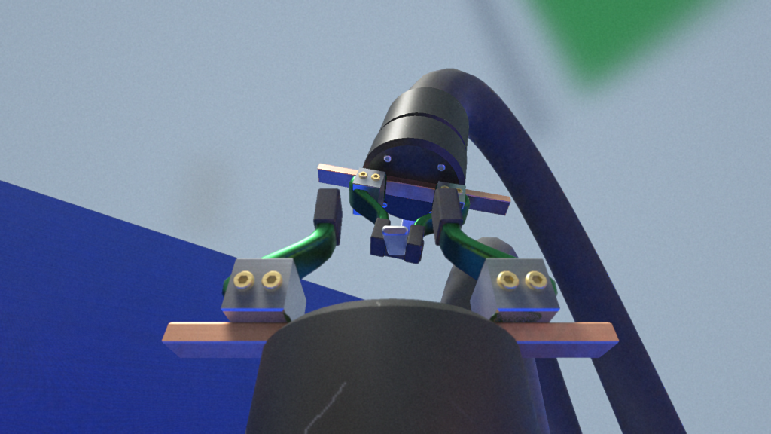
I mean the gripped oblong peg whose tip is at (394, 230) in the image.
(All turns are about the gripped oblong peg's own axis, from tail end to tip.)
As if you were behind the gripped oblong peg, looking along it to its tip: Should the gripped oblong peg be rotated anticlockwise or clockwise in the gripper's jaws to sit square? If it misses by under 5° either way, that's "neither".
anticlockwise
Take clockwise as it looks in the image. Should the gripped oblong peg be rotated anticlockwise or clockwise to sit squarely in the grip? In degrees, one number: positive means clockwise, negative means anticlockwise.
+11
